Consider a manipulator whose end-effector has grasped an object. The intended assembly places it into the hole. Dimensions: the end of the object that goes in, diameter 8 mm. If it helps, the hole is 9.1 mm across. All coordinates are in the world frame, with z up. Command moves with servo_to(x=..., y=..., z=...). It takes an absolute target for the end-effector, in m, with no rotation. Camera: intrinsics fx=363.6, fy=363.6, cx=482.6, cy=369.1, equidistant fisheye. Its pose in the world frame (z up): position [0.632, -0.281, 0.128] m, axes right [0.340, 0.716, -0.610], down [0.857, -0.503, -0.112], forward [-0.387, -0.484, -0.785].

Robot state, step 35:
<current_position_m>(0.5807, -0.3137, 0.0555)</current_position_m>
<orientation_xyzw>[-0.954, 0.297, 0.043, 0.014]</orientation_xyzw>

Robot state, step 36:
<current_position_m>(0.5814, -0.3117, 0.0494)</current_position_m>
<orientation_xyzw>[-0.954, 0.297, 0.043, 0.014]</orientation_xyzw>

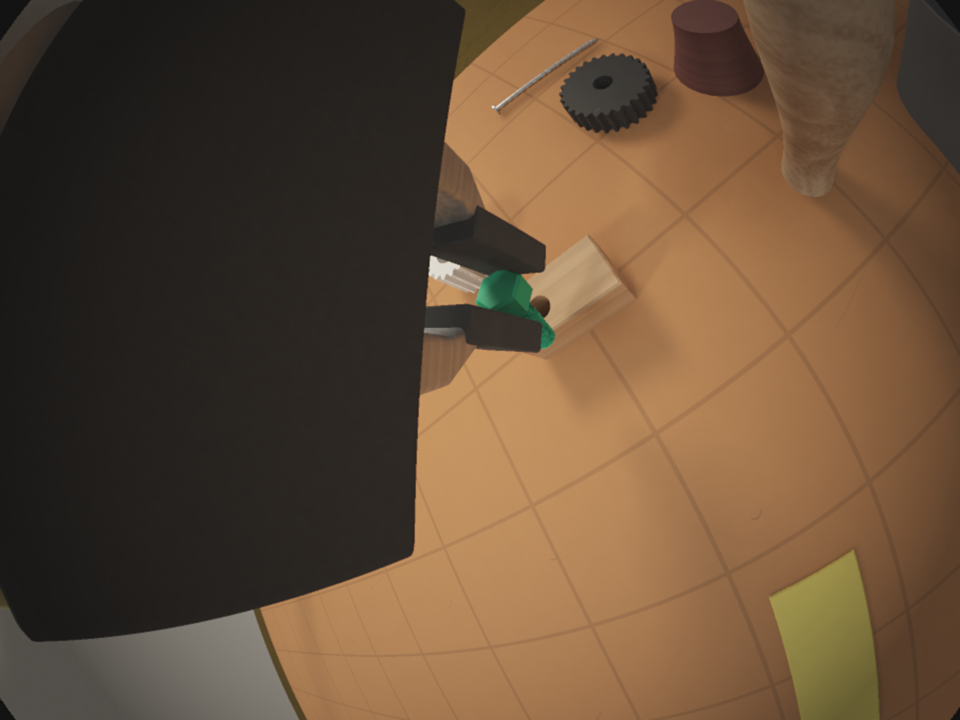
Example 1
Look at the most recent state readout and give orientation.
[-0.954, 0.297, 0.043, 0.014]

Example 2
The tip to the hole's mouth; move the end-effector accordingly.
servo_to(x=0.5663, y=-0.3117, z=0.0402)
